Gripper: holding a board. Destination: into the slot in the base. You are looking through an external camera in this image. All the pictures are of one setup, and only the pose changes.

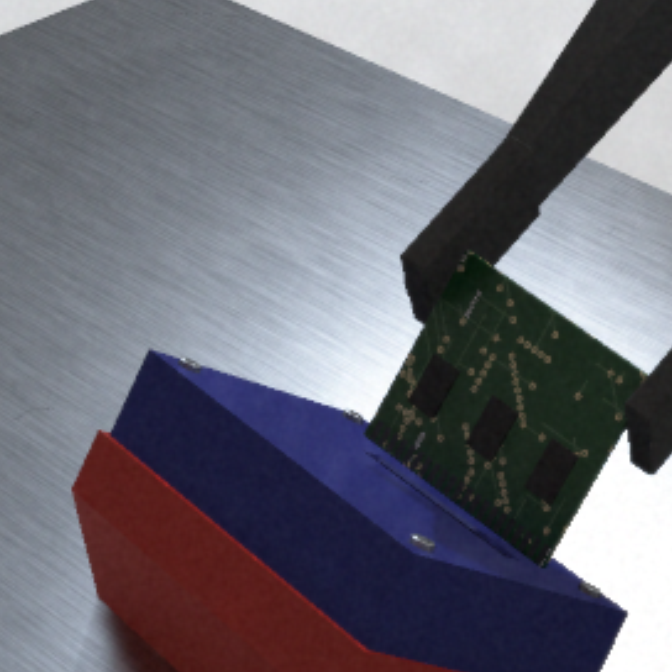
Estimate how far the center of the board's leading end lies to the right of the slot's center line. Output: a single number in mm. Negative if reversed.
1.7
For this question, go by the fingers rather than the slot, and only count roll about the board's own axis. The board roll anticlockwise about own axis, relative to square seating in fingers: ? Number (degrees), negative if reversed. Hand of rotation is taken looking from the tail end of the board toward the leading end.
-7.8
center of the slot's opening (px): (440, 504)

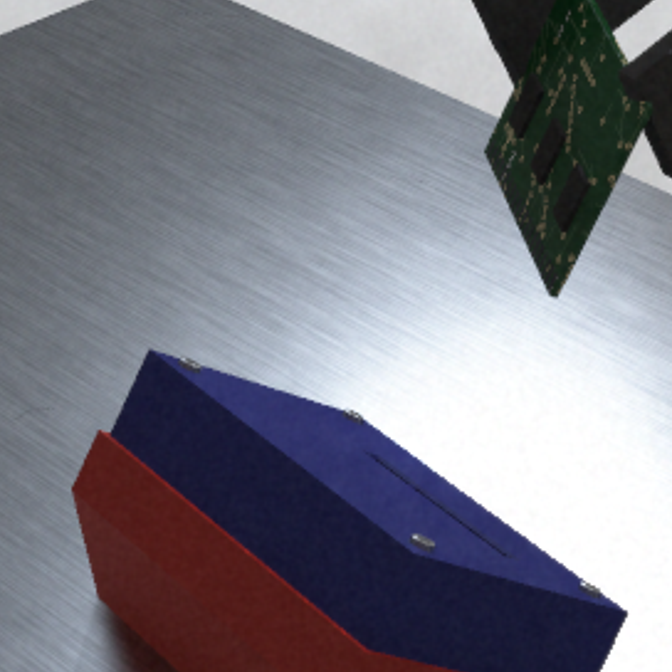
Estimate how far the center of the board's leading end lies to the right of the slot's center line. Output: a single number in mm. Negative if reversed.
-8.5
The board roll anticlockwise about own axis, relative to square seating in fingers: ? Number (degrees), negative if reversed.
-14.0
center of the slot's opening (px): (440, 504)

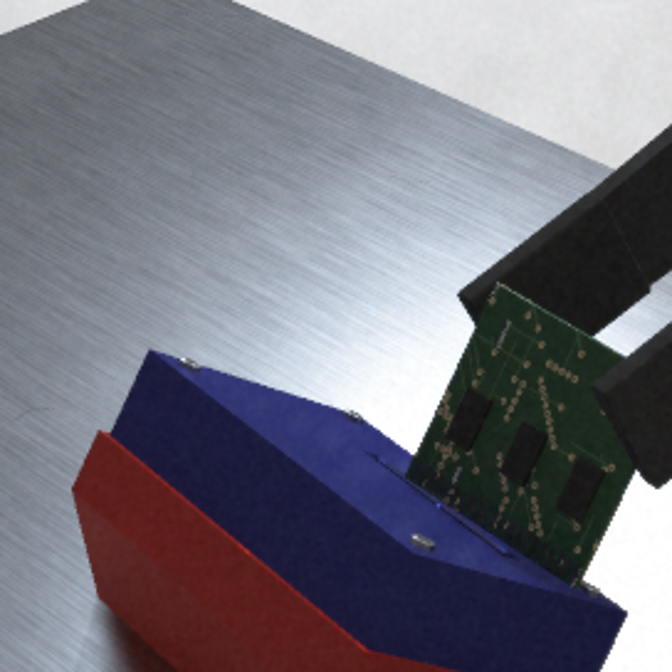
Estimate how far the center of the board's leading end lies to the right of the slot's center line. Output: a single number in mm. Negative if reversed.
9.6
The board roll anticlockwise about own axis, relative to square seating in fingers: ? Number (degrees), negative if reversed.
16.3
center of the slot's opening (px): (440, 504)

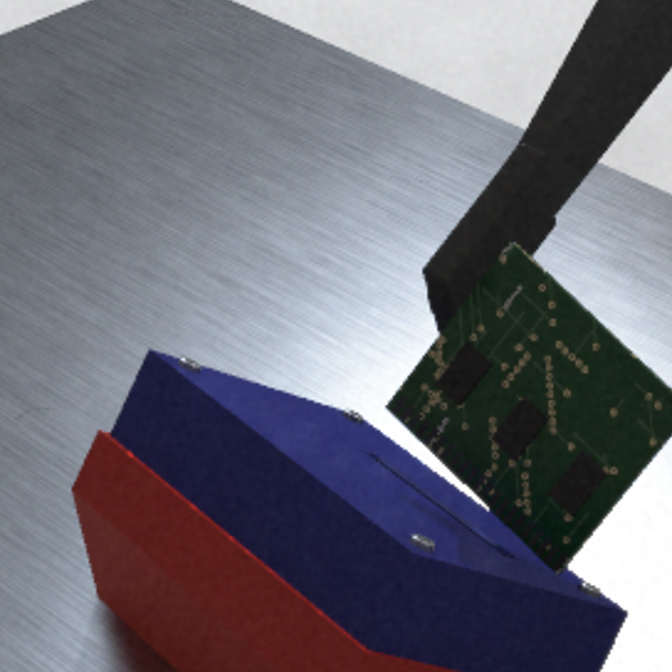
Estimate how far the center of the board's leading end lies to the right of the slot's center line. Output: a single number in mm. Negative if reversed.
3.9
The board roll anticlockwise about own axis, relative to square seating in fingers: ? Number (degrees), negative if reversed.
-0.9
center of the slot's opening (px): (440, 504)

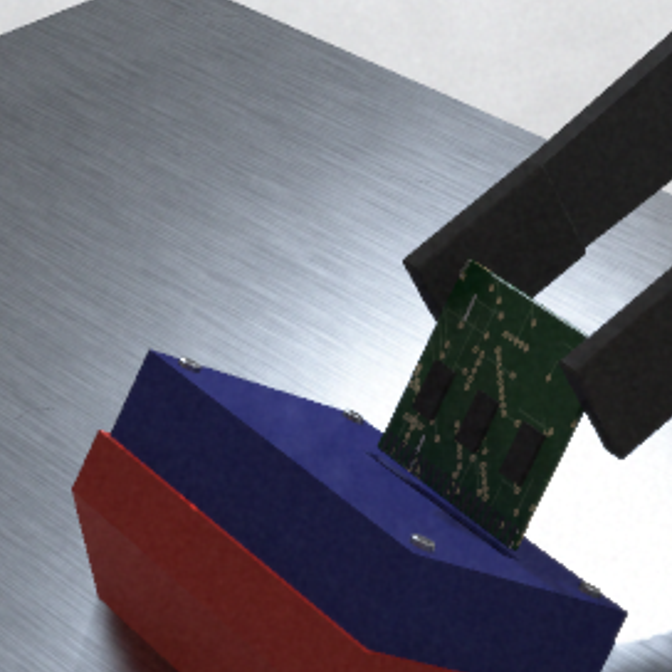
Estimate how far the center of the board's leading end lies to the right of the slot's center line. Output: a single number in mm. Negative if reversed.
0.2
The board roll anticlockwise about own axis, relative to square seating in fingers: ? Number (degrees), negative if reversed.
0.0
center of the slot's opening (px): (440, 504)

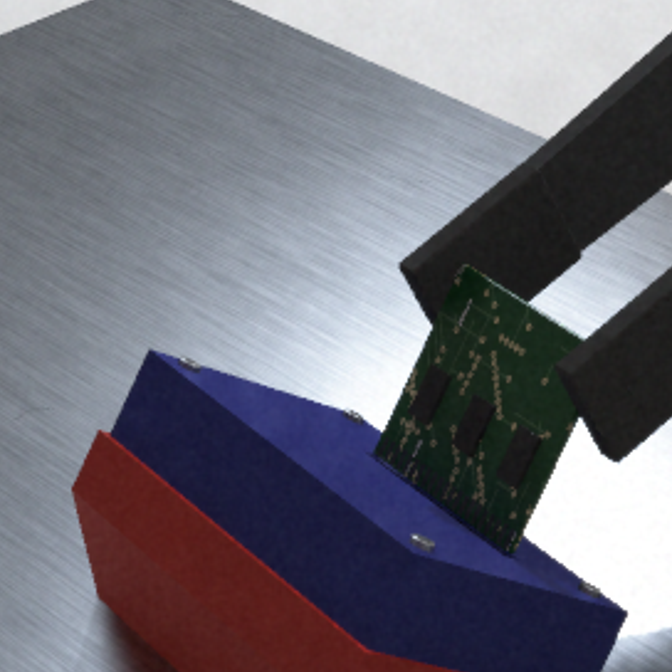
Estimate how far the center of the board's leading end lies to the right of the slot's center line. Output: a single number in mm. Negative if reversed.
0.0
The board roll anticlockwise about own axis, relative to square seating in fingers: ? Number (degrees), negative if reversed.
0.0
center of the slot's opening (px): (440, 504)

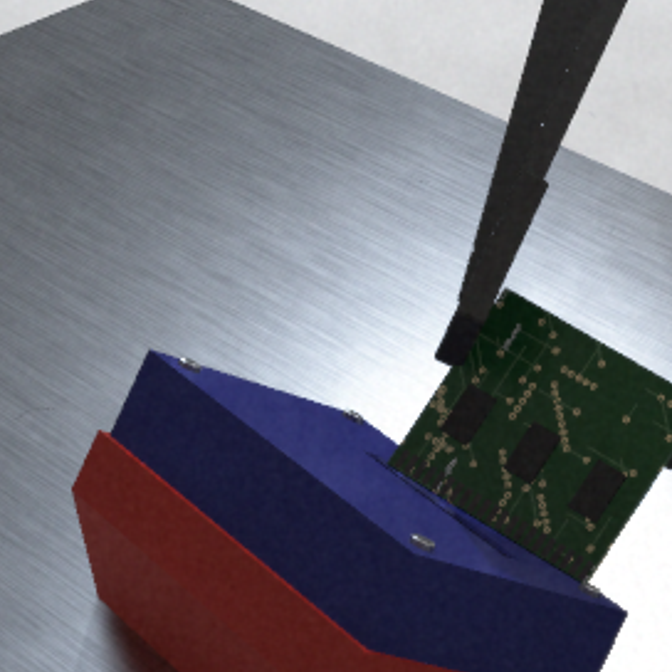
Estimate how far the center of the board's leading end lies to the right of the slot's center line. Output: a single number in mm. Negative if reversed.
8.5
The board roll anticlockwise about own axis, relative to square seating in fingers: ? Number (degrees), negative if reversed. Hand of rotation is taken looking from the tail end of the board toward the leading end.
-23.9
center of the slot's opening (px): (440, 504)
